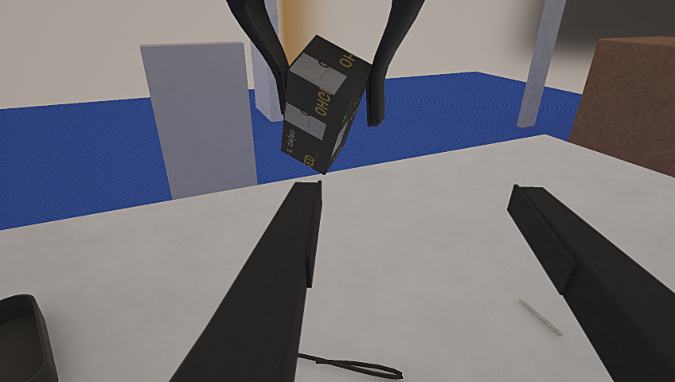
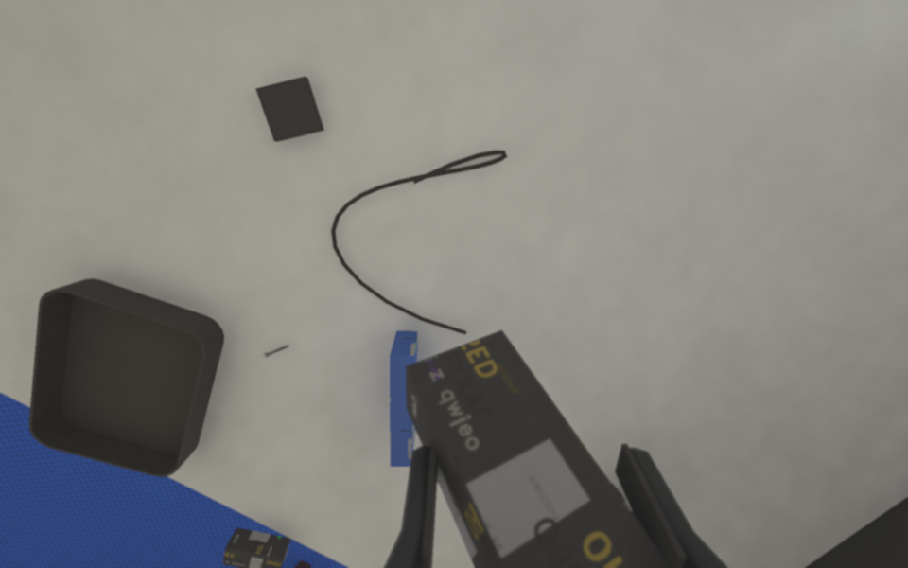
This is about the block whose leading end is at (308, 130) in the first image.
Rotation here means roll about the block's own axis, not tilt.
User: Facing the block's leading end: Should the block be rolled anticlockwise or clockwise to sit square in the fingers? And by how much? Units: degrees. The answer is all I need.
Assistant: 27° anticlockwise

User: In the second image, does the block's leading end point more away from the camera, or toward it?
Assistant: away

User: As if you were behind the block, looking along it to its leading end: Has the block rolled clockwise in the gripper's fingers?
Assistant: no

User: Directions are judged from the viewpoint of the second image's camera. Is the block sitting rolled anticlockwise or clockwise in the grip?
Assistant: anticlockwise
